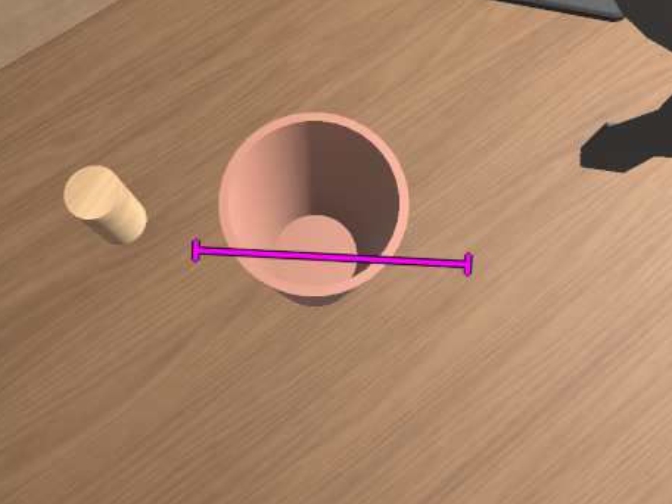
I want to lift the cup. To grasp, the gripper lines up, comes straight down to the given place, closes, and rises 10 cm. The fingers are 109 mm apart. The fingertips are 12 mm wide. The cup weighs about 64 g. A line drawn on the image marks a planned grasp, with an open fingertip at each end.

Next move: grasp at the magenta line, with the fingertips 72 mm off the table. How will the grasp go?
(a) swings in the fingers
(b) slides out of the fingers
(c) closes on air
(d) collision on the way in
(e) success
e
